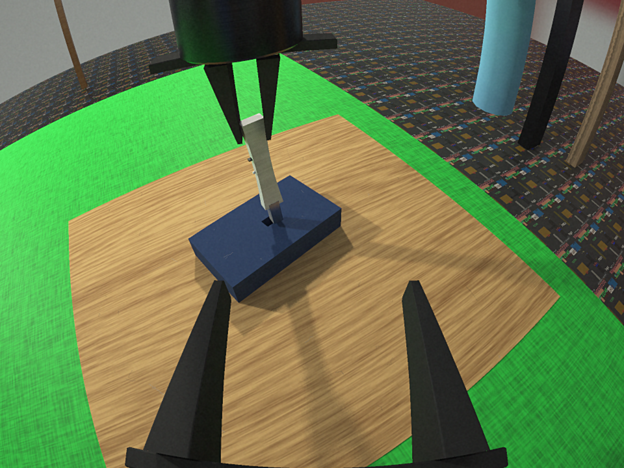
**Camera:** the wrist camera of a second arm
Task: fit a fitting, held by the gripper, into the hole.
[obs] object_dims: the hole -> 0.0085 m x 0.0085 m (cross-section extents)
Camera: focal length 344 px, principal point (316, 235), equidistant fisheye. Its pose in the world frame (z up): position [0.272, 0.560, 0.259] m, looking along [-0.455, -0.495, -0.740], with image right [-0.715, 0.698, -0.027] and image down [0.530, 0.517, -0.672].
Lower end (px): (276, 219)
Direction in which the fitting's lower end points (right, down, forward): [0.10, 0.64, 0.76]
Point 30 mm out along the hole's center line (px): (263, 192)
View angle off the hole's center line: 45 deg
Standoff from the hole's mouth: 2.3 mm
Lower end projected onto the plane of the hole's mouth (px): (276, 221)
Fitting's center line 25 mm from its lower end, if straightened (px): (272, 194)
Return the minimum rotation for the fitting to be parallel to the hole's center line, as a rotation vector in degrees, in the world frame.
[-2, -4, 0]
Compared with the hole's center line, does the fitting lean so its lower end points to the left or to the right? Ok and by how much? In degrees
4 deg right
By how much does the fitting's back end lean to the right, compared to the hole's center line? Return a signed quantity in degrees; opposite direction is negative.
-4
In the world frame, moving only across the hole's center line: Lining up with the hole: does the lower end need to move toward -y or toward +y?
-y
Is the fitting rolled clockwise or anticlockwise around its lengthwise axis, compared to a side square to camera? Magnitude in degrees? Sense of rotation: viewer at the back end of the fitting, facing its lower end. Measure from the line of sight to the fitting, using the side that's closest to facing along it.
Unclear from this view: somewhere between 10 deg clockwise and 22 deg anticlockwise. I'd look again from closer, or from another side.
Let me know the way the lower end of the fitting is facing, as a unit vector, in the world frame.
[-0.07, 0.03, -1.00]
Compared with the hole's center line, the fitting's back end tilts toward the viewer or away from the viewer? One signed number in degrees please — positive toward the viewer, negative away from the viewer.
1
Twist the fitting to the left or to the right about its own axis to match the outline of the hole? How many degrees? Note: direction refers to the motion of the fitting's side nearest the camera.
Unclear from this view: somewhere between 12 deg left and 20 deg right. I'd look again from closer, or from another side.
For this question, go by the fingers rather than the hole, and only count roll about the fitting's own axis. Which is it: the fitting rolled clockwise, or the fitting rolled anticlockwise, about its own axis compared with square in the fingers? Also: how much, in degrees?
Can't tell exactly from this view: probably between 2 deg clockwise and 30 deg anticlockwise. A closer look or another angle would help.
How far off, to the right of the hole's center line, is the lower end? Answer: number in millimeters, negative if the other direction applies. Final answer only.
6.4
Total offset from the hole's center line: 6.6 mm
